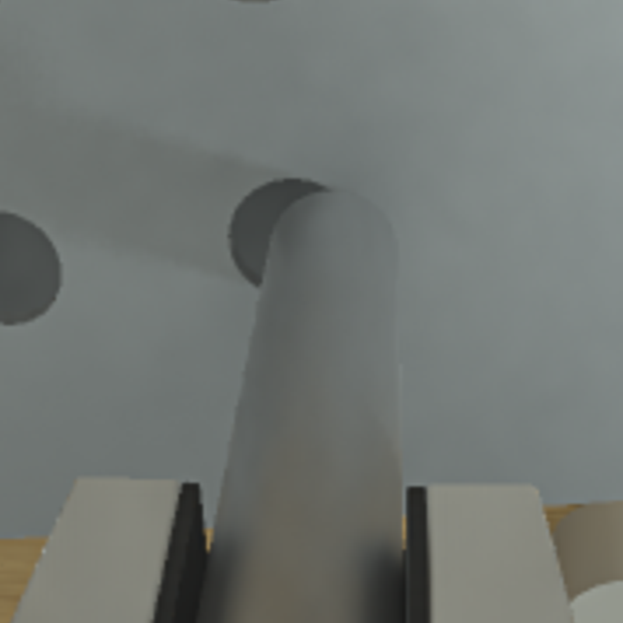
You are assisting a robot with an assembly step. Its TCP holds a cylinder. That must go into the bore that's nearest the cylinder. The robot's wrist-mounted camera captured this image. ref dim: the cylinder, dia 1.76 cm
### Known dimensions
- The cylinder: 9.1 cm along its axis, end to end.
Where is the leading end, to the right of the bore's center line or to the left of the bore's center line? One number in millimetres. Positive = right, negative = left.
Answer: 5.6

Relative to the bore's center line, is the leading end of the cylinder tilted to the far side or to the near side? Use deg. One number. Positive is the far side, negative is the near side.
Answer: 0.2

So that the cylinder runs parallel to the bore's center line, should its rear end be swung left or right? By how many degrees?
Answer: Left, 0.6°

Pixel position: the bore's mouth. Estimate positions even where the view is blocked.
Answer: [293, 240]

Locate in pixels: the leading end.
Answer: [333, 249]

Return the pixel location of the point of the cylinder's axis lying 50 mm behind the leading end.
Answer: [315, 449]

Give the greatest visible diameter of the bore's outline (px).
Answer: 132 px

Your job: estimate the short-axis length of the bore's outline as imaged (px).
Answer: 119 px

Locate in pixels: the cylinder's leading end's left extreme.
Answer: [270, 240]

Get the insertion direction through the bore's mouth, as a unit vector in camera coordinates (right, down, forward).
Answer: [0.01, -0.54, 0.84]

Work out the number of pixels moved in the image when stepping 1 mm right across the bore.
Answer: 7.2

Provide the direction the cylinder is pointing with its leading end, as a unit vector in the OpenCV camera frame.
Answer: [0.00, -0.54, 0.84]

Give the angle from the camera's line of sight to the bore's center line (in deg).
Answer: 24.2°

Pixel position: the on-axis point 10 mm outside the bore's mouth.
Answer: [288, 270]

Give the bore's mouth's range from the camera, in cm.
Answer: 17.0 cm

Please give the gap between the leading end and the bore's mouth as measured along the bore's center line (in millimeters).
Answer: 0.2 mm

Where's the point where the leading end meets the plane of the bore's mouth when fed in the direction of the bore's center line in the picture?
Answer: [333, 248]

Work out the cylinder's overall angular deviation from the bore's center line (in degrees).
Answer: 0.6°
